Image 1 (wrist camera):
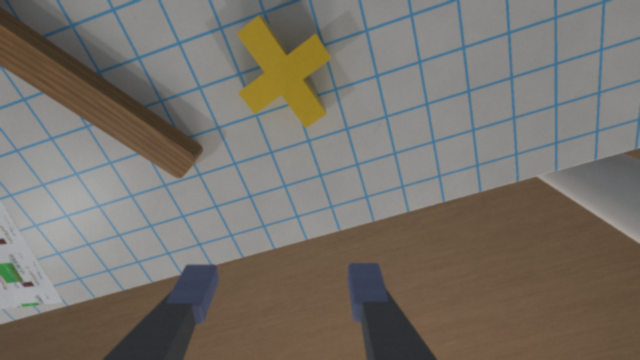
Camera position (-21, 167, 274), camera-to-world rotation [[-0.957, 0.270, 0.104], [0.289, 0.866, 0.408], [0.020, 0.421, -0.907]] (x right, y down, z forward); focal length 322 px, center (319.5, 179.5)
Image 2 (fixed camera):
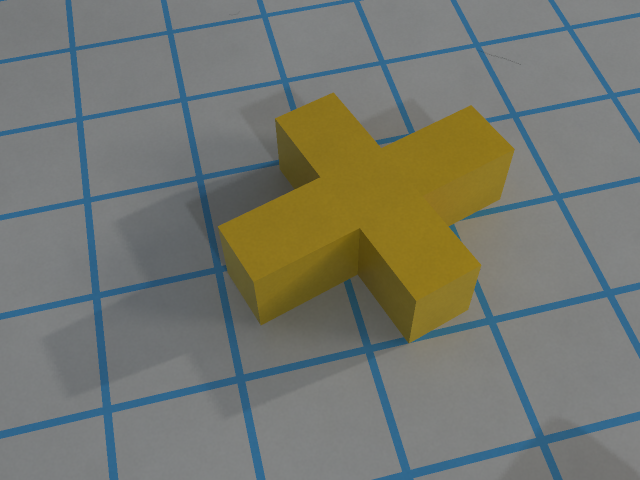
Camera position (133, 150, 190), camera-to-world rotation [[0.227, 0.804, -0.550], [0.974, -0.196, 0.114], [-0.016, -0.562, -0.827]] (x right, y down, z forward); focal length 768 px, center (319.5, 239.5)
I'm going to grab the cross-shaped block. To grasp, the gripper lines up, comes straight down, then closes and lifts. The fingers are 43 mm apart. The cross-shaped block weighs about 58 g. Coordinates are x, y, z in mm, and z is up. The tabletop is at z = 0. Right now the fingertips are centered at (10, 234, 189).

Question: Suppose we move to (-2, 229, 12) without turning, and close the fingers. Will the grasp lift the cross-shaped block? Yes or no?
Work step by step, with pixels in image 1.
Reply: Open fingertips: (286, 117) and (338, 117)
Their height above the table: 12 mm
Way in: clear.
The fingers overlap it by 11 mm from their tips.
They meet a corner or a slope.
That's too steep for friction to hold.
Answer: No

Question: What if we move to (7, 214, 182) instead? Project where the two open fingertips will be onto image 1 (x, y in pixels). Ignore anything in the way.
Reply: (207, 208) and (339, 208)

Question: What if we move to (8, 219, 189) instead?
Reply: (204, 235) and (342, 234)
